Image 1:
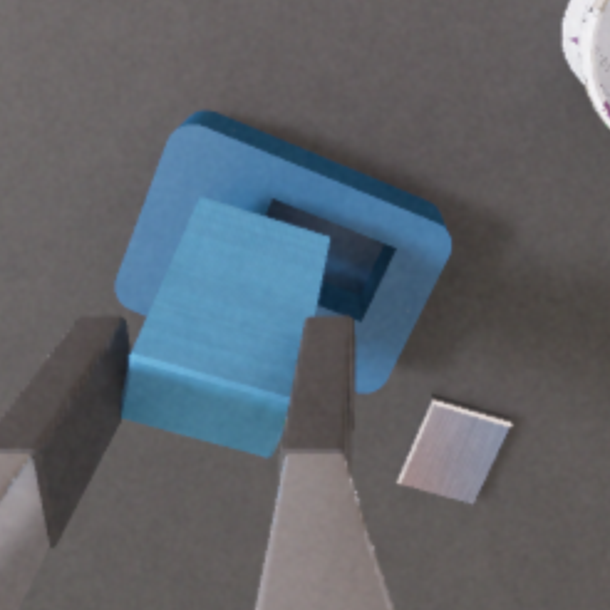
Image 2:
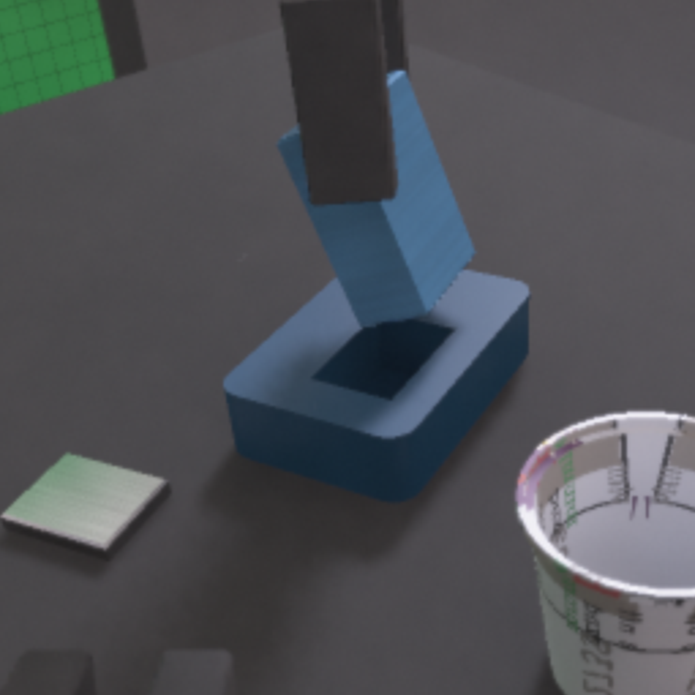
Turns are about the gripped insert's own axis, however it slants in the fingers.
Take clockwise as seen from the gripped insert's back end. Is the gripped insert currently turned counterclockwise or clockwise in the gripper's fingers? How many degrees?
Clockwise, 19 deg

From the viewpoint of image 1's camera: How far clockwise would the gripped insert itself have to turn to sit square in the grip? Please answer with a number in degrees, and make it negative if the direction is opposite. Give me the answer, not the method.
-19

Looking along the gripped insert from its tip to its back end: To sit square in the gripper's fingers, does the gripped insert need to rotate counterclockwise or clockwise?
Clockwise

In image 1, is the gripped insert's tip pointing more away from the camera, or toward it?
Away
